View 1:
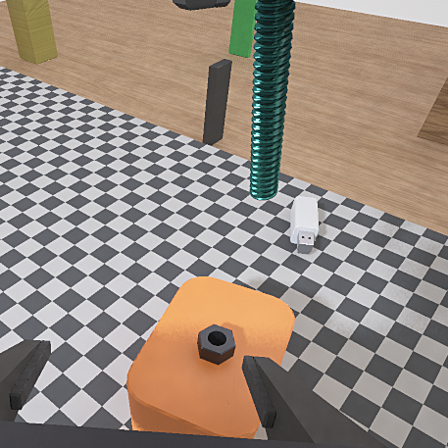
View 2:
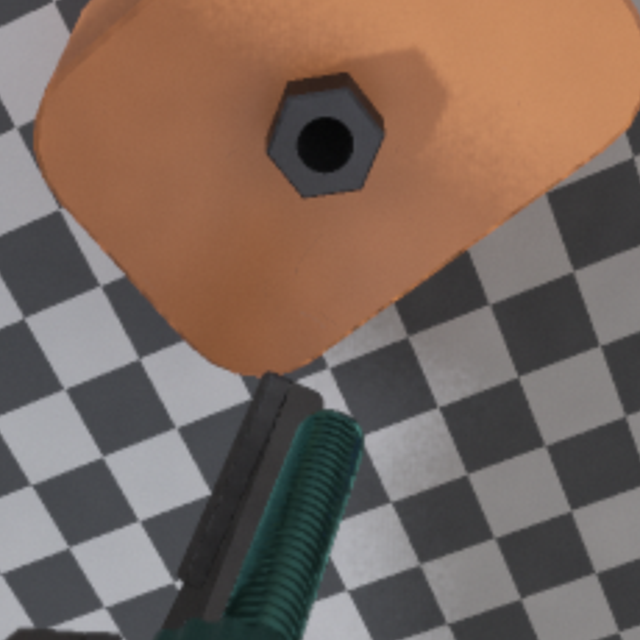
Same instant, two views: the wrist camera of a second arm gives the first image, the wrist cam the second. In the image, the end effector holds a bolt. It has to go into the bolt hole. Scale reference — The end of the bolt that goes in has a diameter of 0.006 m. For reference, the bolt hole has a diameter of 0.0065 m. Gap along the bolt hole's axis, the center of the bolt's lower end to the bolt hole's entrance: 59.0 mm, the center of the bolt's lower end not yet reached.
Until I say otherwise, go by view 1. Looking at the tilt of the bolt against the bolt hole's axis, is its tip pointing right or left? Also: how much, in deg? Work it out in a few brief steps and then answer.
Tip at [263, 192]
30 mm back along its center line: [273, 24]
If it were straight, that would be at [305, 15]
The difference has a component of 29.1 px left
At about 6.73 px/mm, that's 29.1 / 6.73 = 4.3 mm
Its rear end leans asin(4.3 / 30) = 8° that way, so its tip points right
Answer: right, 8°
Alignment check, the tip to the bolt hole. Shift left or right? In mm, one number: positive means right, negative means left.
-3.9
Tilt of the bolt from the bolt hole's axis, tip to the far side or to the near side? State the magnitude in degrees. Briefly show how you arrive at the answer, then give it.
If it were straight, the bolt would be seen about 59° from end-on
It's seen about 53° from end-on
Its rear end leans 59 - 53 = 6° to the near side, so its tip points to the far side
Answer: far side, 6°
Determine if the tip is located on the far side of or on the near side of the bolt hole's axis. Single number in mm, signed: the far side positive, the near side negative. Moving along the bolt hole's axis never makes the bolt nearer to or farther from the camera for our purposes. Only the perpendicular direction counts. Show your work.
View 1: tip at [263, 192], bolt hole at [217, 338]
View 2: tip at [331, 438], bolt hole at [325, 145]
Let g be the gap along the axis, d the offset away from view 1's camera, and s the offset to the right in view 1
s ≈ 3.9 mm
In view 1 it looks 32.7 mm out along the axis: 0.62 g + 0.79 d - 0.02 s = 32.7
In view 2 it looks 23.9 mm out along the axis: 0.31 g - 0.69 d + 0.66 s = 23.9
Solving: g = 58.7 mm, d = -4.6 mm
Answer: -4.6
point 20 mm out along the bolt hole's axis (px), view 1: [224, 298]
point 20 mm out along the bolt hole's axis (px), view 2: [327, 207]
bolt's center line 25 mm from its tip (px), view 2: [272, 598]
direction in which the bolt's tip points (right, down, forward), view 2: [0.21, -0.53, 0.82]
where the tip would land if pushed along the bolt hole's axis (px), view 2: [324, 196]
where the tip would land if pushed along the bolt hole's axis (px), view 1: [226, 351]
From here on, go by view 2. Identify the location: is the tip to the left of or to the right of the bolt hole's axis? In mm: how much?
left, 0.3 mm
